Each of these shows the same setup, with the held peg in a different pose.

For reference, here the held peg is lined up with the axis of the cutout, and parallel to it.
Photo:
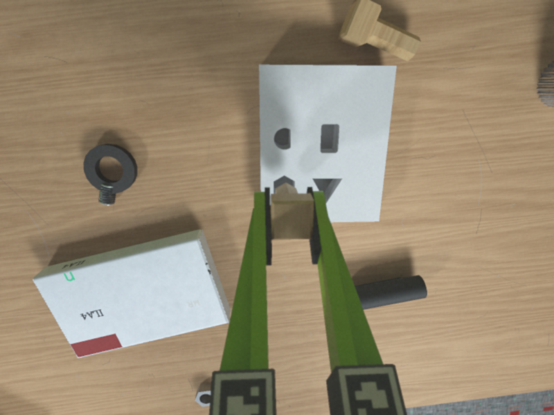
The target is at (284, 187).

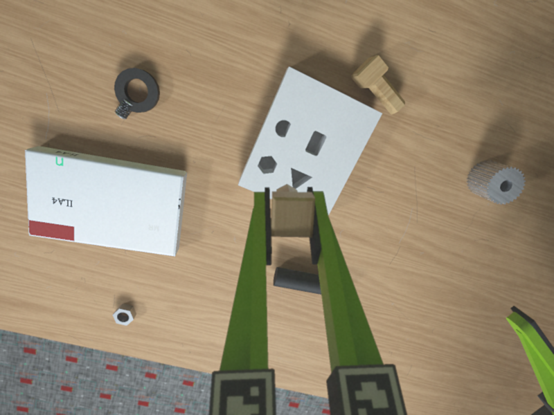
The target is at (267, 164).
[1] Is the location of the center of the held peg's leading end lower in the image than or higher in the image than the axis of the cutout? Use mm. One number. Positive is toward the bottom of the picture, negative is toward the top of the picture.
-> +3
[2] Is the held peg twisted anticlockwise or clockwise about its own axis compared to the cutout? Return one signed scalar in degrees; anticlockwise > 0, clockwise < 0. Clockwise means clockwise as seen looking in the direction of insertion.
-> +22
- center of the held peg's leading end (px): (286, 195)

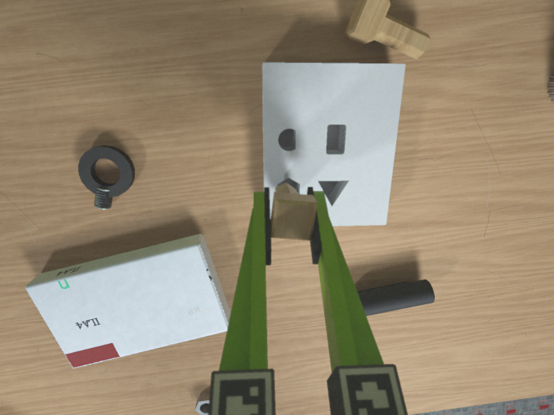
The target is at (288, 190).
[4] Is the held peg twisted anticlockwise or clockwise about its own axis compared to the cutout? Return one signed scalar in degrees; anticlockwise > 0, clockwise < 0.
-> -7
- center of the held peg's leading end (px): (284, 194)

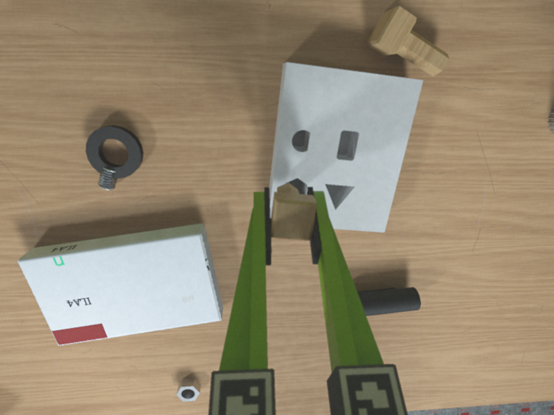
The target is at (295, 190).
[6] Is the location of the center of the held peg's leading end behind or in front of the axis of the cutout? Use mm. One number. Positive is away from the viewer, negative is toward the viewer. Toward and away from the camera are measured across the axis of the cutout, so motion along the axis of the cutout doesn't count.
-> -2
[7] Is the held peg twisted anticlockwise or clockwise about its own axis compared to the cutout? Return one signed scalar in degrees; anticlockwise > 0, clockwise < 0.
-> 0
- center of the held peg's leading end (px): (286, 194)

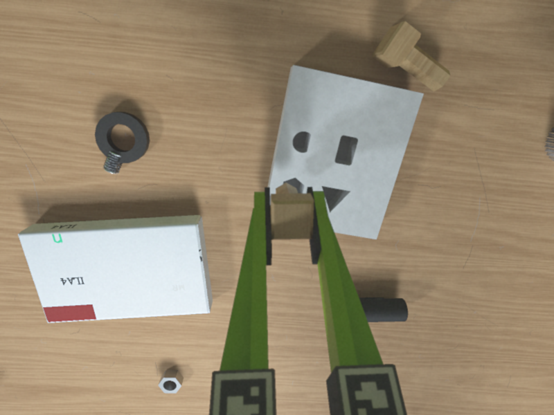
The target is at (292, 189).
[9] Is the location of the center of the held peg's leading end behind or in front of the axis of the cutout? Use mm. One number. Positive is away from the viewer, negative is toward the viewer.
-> -2
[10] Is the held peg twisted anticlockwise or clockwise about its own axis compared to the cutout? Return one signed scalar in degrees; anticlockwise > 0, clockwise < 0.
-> +11
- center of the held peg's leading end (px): (285, 194)
